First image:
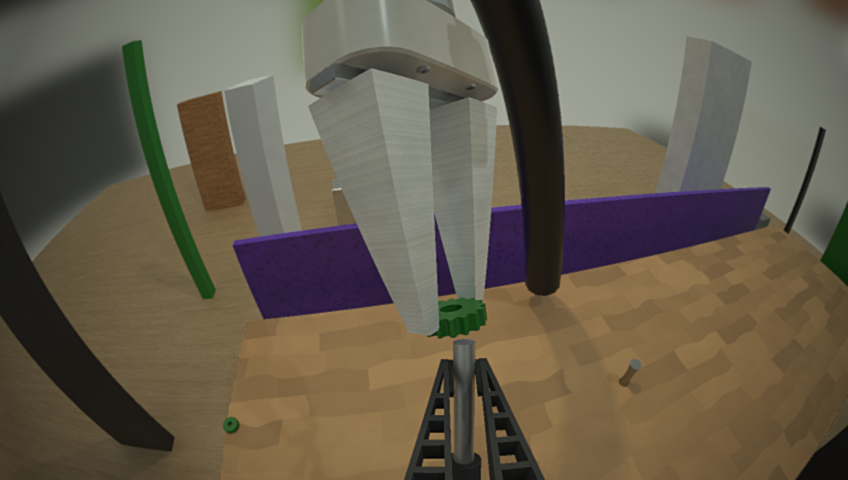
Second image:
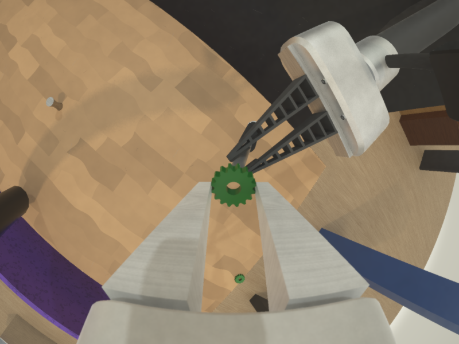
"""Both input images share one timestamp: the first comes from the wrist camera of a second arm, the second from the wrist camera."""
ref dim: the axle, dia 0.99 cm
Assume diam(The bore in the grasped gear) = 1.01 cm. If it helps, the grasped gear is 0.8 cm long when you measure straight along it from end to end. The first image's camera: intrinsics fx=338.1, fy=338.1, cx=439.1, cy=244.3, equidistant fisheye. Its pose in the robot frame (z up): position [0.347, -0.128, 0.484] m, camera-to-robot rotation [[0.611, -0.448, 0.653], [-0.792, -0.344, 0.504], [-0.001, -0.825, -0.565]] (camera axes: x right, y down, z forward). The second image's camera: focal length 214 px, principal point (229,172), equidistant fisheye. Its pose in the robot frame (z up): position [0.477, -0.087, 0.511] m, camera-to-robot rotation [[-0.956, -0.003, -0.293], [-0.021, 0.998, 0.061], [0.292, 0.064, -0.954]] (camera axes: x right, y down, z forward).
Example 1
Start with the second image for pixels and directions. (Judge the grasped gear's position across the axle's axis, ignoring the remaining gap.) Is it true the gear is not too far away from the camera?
No

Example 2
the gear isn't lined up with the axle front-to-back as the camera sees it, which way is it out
back, away from the camera

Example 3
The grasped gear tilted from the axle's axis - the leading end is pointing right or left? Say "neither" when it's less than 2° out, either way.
Left
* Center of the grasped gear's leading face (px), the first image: (453,324)
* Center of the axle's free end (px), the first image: (464,342)
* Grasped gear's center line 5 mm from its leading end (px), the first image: (451,314)
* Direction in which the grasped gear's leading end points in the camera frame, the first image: [0.15, 0.98, 0.13]
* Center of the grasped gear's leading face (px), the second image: (233,182)
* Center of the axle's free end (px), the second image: (235,171)
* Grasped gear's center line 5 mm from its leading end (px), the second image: (233,186)
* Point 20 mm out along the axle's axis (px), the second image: (230,184)
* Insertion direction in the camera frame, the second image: [0.20, -0.42, 0.89]
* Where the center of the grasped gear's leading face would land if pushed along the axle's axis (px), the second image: (235,178)
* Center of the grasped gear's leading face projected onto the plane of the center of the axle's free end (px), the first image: (453,340)

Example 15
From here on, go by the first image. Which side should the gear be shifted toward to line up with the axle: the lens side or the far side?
the lens side
